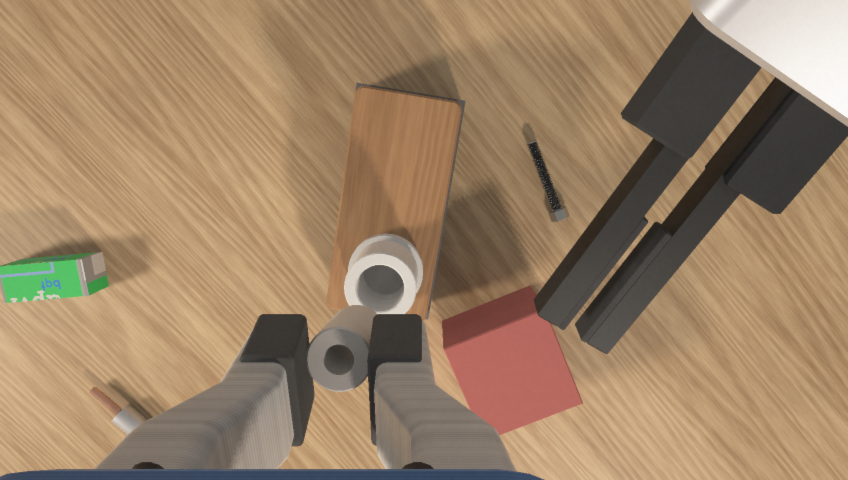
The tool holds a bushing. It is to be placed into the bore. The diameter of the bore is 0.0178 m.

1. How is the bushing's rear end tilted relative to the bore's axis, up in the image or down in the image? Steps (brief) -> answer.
Leading end at x=356, y=332
20 mm back along its center line: x=343, y=353
If it were straight, that would be at x=345, y=362
The difference has a component of 9.2 px up in the image
At about 4.34 px/mm, that's 9.2 / 4.34 = 2.1 mm
Its rear end leans asin(2.1 / 20) = 6° that way, so its leading end points down in the image
=> Up
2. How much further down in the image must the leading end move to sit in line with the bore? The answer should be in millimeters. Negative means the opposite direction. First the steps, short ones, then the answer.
Leading end at x=356, y=332, bore at x=380, y=288
Gap along the axis ≈ 70.5 mm
Pushed straight in, it lands at x=380, y=269
Its miss has a component of 19.5 px up in the image
Scale that way ≈ 2.63 px/mm
Offset = 19.5 / 2.63 = 7.4 mm
=> +7.4
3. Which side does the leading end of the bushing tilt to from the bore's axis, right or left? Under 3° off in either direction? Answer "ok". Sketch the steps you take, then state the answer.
Leading end at x=356, y=332
20 mm back along its center line: x=343, y=353
If it were straight, that would be at x=345, y=362
The difference has a component of 2.5 px left
At about 4.56 px/mm, that's 2.5 / 4.56 = 0.5 mm
Its rear end leans asin(0.5 / 20) = 1° that way, so its leading end points right
=> ok
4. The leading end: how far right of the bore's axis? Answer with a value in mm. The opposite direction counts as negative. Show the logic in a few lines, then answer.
Leading end at x=356, y=332, bore at x=380, y=288
Gap along the axis ≈ 70.5 mm
Pushed straight in, it lands at x=380, y=269
Its miss has a component of 0.6 px right
Scale that way ≈ 2.7 px/mm
Offset = 0.6 / 2.7 = 0.2 mm
=> +0.2
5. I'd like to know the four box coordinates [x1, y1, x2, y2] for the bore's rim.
[356, 265, 404, 311]
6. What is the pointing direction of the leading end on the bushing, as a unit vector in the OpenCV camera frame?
[0.04, -0.07, 1.00]
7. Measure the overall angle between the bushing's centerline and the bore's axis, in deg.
6°
